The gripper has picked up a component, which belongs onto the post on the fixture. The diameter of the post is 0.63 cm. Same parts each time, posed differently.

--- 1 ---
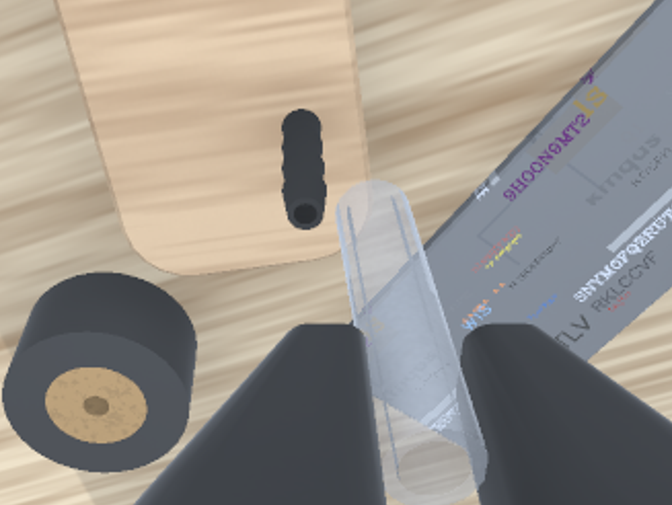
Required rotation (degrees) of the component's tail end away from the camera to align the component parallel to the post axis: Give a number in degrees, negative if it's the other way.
0

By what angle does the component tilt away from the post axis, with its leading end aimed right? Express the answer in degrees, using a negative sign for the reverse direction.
-2

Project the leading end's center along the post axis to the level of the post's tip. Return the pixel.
[371, 207]

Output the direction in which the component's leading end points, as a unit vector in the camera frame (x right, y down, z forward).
[-0.05, -0.55, 0.84]

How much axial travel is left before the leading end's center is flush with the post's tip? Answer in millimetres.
1 mm

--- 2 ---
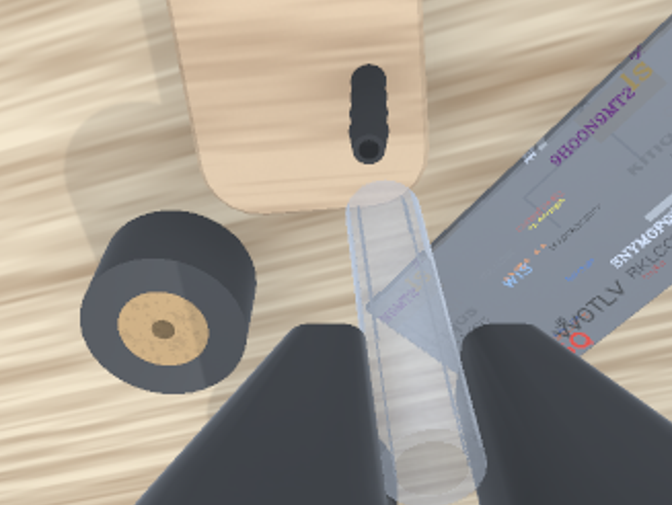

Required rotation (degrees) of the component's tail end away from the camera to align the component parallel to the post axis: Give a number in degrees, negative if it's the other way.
0

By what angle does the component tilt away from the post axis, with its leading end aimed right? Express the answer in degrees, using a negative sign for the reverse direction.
-5

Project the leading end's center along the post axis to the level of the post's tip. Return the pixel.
[380, 148]

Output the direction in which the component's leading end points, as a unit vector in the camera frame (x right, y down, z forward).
[-0.01, -0.55, 0.84]

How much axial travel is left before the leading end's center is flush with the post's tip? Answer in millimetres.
19 mm
